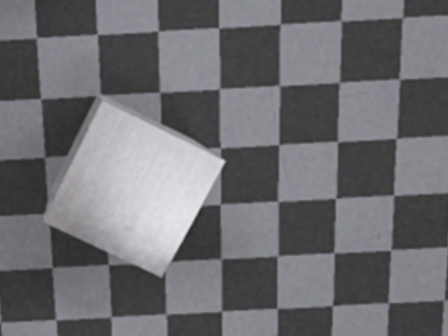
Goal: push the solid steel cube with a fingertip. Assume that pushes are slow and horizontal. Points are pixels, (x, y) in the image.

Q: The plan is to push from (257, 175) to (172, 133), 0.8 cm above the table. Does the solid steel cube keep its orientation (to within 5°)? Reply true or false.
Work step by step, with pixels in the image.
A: In the image, it goes mostly left.
The center of mass is at (127, 176). Projected to the push's height, it's at (124, 169).
The push's line passes above the center of mass.
Pushing left, above the center of mass, turns it counterclockwise.
Answer: false
